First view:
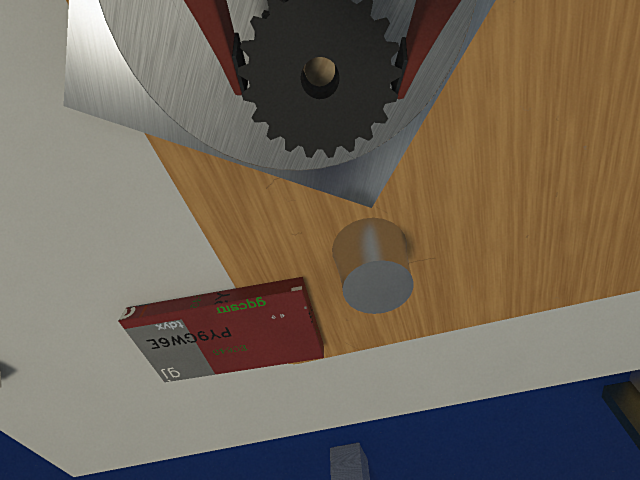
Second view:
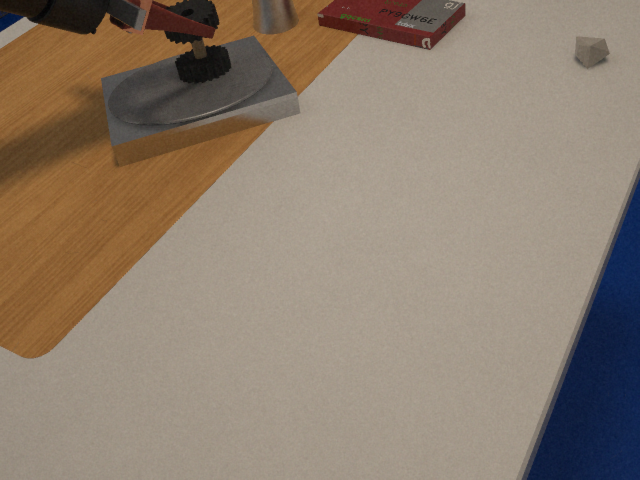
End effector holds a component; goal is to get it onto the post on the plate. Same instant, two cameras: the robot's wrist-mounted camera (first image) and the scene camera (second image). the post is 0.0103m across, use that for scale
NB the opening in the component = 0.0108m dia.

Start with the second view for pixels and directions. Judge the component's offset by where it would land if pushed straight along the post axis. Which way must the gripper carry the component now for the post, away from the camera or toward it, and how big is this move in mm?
Away from the camera, 1.9 mm.
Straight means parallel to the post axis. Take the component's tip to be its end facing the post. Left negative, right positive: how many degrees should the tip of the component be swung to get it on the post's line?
-3°
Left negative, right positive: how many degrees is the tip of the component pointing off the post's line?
3°
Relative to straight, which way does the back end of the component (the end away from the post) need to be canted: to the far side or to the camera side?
Far side
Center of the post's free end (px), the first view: (320, 70)
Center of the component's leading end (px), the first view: (320, 73)
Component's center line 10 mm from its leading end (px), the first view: (320, 77)
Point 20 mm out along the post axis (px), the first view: (329, 86)
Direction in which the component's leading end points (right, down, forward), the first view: [-0.01, -0.49, 0.87]
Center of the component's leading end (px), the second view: (192, 28)
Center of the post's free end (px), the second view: (196, 39)
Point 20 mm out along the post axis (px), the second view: (189, 15)
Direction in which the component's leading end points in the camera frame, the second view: [0.17, 0.65, 0.74]
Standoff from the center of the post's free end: 10.5 mm
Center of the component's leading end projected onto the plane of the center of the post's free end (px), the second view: (196, 40)
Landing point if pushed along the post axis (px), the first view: (315, 66)
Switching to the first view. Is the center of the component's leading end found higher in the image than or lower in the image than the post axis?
Higher
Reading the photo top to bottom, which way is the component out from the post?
Toward the top
